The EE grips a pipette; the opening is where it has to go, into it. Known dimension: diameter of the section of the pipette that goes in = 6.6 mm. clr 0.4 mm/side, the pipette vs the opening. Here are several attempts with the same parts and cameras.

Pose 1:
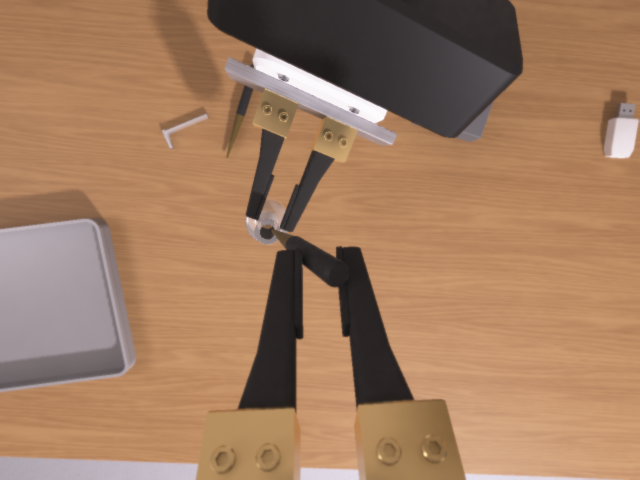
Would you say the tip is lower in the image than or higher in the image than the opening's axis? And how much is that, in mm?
2.8 mm higher
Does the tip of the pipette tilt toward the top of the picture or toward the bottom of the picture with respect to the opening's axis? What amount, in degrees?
0 degrees
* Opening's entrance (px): (267, 232)
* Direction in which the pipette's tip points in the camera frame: [-0.35, -0.17, 0.92]
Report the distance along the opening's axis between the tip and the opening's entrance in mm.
Can't tell exactly when looking along the axis: roughly 1 to 19 mm. A look from the side would settle it.

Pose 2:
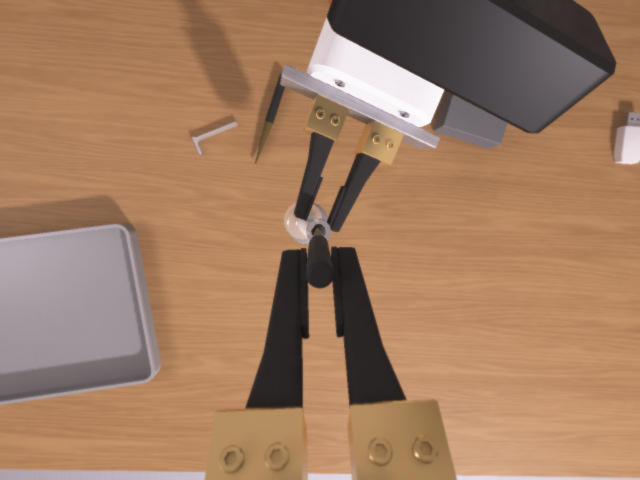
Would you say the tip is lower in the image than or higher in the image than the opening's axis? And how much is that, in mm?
2.8 mm higher
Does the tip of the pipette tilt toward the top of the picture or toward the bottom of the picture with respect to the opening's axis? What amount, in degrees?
2 degrees up
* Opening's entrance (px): (318, 231)
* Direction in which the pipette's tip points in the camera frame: [-0.01, -0.18, 0.98]
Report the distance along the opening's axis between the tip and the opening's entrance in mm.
Can't tell exactly when looking along the axis: roughly 2 to 20 mm. A look from the side would settle it.

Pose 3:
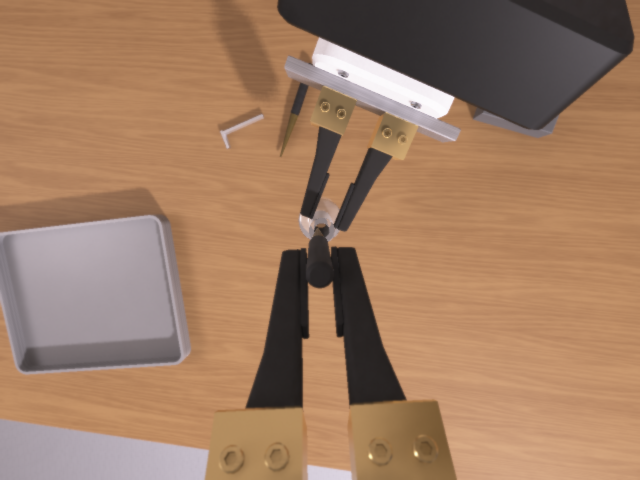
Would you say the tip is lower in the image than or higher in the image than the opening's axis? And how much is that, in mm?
1.9 mm higher
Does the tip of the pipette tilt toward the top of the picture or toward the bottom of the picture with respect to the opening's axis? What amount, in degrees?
0 degrees
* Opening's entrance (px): (321, 230)
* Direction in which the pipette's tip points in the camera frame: [-0.01, -0.18, 0.98]
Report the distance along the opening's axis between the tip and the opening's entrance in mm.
Can't tell exactly when looking along the axis: roughly 0 to 13 mm. A look from the side would settle it.

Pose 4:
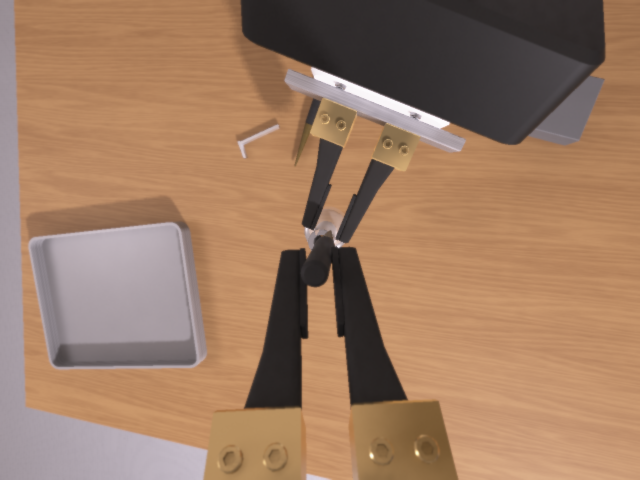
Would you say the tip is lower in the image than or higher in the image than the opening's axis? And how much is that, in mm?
6.2 mm higher
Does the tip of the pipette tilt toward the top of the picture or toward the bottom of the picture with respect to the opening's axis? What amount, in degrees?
0 degrees
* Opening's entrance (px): (321, 242)
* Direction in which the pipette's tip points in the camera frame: [0.08, -0.17, 0.98]
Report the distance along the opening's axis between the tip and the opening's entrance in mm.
Can't tell exactly when looking along the axis: roughly 0 to 11 mm. A look from the side would settle it.

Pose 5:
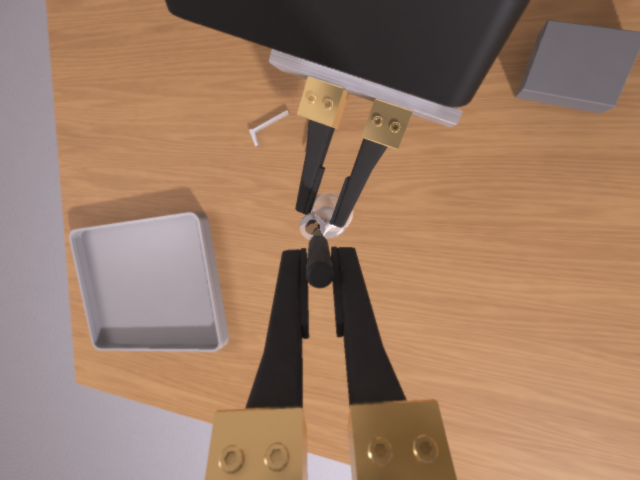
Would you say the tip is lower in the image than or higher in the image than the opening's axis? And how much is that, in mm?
0.4 mm lower
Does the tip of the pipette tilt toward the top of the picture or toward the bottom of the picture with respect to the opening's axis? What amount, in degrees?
1 degree down
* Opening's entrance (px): (312, 227)
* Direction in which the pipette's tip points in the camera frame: [-0.01, -0.18, 0.98]
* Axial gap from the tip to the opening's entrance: 3.1 mm

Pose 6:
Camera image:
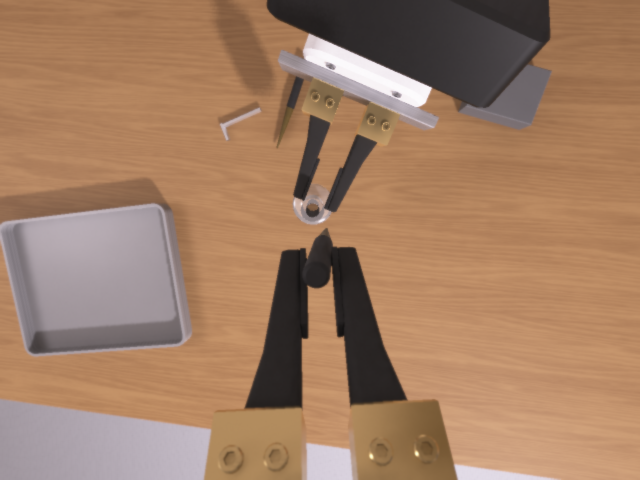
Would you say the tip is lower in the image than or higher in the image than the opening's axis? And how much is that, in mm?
6.1 mm lower
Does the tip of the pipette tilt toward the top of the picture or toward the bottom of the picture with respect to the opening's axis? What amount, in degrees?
0 degrees
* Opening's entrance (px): (312, 210)
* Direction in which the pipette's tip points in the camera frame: [0.05, -0.19, 0.98]
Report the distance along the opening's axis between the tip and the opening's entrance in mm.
Can't tell exactly when looking along the axis: roughly 12 to 31 mm. A look from the side would settle it.

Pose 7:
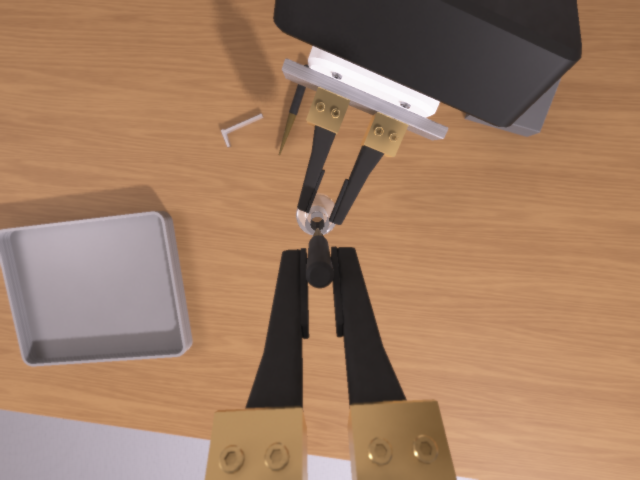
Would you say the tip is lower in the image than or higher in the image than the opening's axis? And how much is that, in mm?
0.0 mm
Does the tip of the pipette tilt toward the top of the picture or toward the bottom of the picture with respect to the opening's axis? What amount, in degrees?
0 degrees
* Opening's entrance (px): (317, 223)
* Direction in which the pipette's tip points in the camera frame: [-0.01, -0.18, 0.98]
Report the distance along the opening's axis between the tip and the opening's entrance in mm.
Can't tell exactly when looking along the axis: roughly 5 to 24 mm. A look from the side would settle it.

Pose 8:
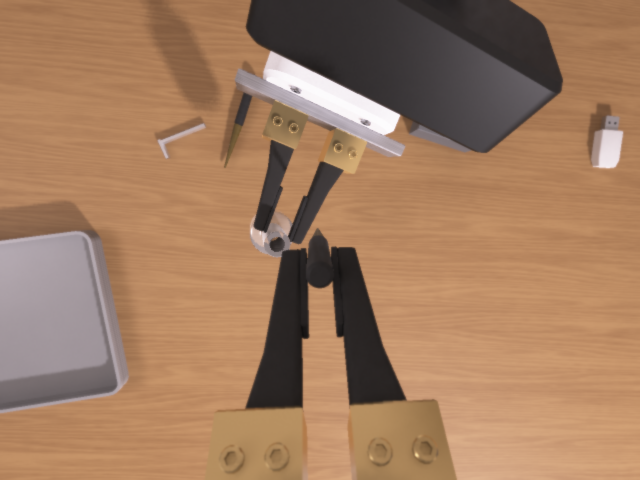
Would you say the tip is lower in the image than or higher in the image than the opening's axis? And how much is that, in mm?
8.1 mm higher
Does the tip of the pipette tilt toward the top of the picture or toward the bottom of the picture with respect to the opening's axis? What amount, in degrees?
1 degree up
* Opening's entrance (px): (277, 244)
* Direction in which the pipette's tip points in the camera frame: [-0.01, -0.18, 0.98]
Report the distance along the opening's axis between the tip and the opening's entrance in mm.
Can't tell exactly when looking along the axis: roughly 0 to 15 mm. A look from the side would settle it.
